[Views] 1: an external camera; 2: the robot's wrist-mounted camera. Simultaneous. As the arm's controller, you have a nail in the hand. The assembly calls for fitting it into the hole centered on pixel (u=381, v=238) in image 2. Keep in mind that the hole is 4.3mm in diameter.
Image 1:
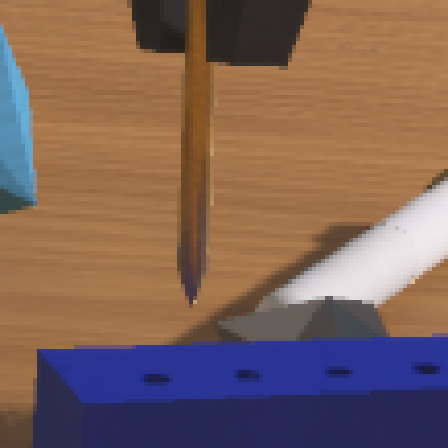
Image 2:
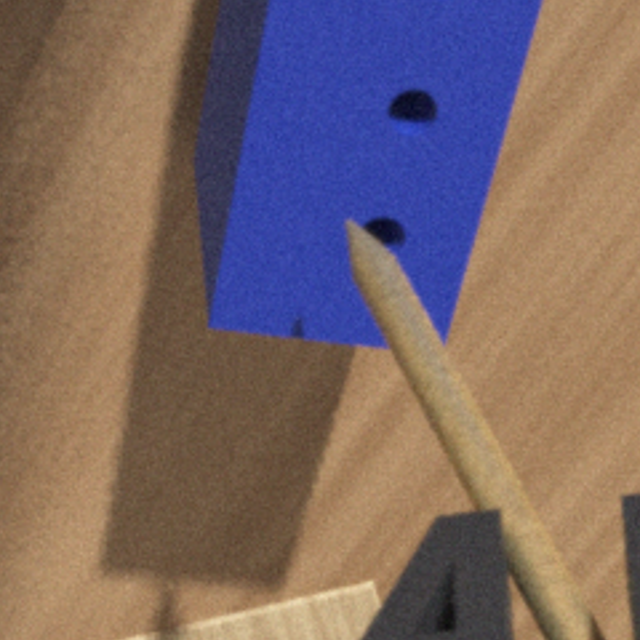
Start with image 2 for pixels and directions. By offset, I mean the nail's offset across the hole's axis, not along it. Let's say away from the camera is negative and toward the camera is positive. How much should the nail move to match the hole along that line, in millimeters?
-7 mm
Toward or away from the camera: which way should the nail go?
Away from the camera
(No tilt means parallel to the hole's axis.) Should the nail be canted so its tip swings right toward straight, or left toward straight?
Right
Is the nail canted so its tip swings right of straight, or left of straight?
Left
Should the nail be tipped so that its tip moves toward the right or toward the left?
Its tip should move toward the right.
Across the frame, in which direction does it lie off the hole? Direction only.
left
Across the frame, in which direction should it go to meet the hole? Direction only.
right
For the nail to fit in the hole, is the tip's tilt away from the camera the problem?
No
